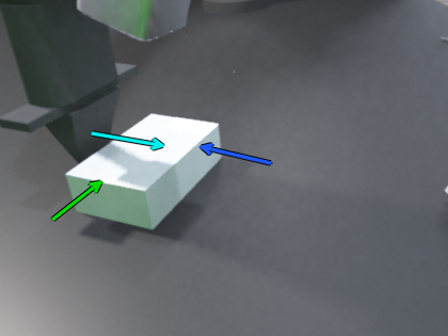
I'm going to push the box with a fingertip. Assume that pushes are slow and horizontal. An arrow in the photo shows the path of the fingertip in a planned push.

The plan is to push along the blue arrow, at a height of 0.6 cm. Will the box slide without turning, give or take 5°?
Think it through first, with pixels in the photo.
The push goes from (269, 163) to (202, 147).
In the photo, it goes mostly left.
The center of mass is at (151, 164). Projected to the push's height, it's at (153, 174).
The push's line passes above the center of mass.
Pushing left, above the center of mass, turns it counterclockwise.
Answer: No.
